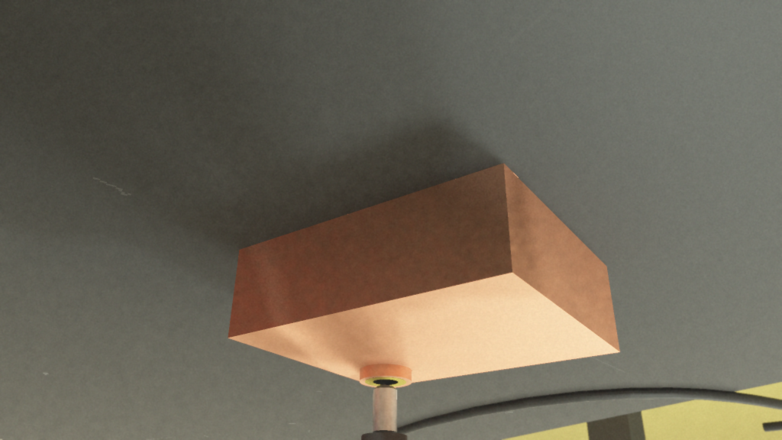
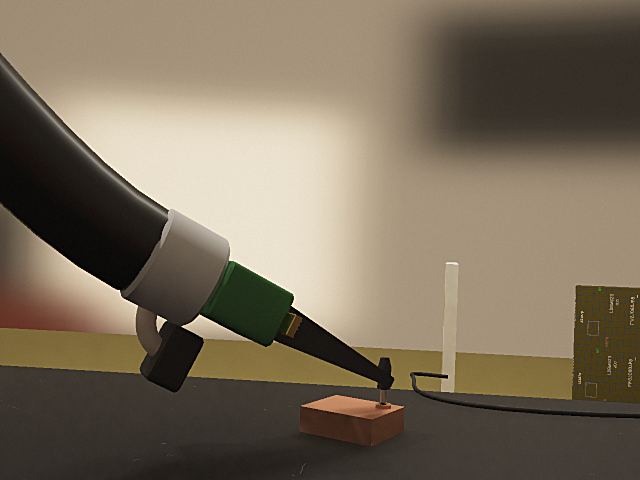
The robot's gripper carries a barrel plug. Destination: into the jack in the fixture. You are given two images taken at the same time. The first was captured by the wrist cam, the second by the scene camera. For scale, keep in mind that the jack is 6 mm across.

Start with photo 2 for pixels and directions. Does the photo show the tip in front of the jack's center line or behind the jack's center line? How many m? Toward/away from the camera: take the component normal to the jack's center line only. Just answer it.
In front, 0.0001 m
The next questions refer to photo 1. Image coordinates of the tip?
[385, 386]
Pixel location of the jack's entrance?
[385, 381]
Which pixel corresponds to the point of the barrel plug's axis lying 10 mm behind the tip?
[384, 431]
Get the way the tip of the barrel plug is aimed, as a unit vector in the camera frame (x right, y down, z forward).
[0.01, -0.89, 0.46]
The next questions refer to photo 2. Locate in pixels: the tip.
[383, 402]
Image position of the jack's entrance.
[383, 404]
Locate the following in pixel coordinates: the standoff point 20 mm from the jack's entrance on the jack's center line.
[384, 378]
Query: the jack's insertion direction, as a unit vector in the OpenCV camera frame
[-0.03, 1.00, 0.00]
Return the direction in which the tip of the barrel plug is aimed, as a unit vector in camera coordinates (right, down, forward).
[-0.03, 1.00, 0.00]
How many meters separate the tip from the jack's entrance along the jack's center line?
0.0011 m
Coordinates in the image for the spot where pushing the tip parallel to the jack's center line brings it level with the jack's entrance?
[383, 404]
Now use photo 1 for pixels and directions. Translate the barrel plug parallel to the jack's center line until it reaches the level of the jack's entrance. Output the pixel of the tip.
[385, 381]
